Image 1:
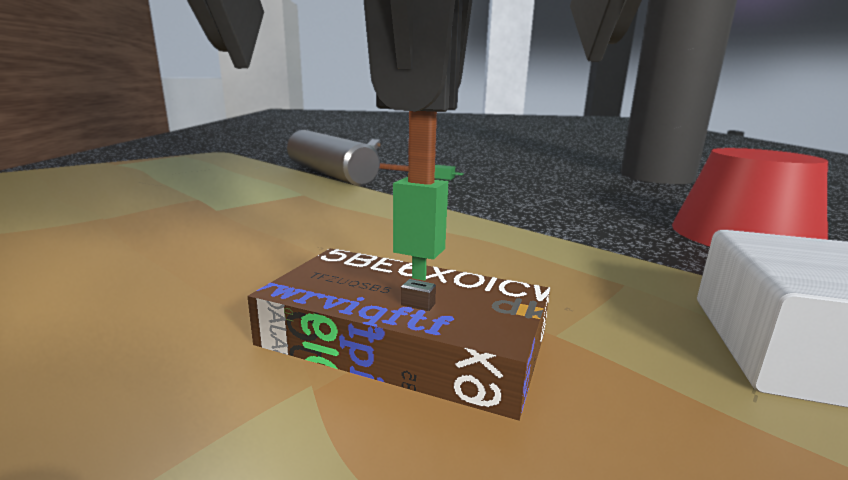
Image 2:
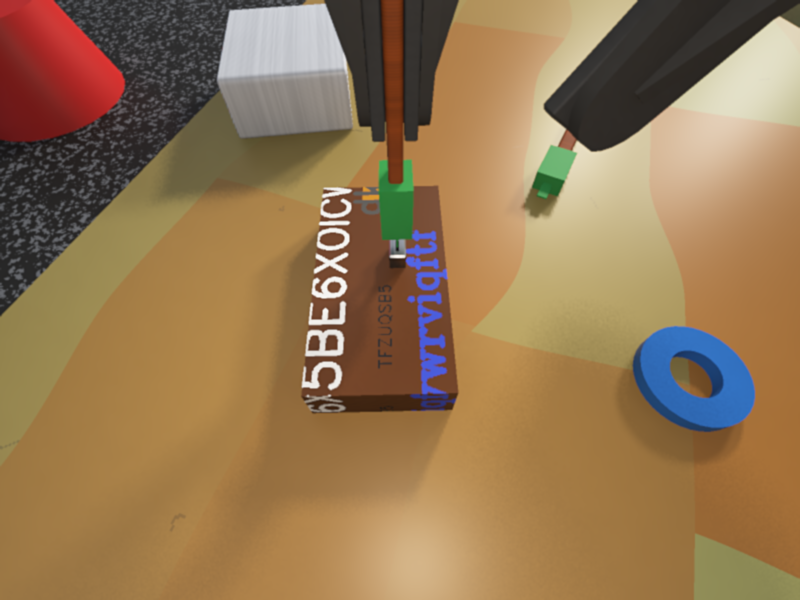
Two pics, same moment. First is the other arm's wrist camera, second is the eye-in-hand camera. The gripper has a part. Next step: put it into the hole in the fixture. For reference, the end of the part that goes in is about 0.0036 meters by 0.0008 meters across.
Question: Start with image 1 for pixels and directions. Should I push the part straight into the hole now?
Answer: Yes. It's lined up and straight, so push it straight in.

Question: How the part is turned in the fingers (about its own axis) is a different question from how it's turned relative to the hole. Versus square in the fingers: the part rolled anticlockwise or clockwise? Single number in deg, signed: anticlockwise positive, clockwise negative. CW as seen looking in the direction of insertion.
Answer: 0
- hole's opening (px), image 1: (418, 284)
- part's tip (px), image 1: (418, 278)
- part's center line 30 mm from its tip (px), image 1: (421, 156)
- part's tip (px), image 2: (397, 242)
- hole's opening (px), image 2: (397, 245)
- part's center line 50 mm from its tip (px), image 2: (393, 59)
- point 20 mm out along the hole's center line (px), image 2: (396, 193)
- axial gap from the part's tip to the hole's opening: 1.5 mm
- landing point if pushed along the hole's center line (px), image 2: (397, 245)
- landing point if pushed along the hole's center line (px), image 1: (418, 284)
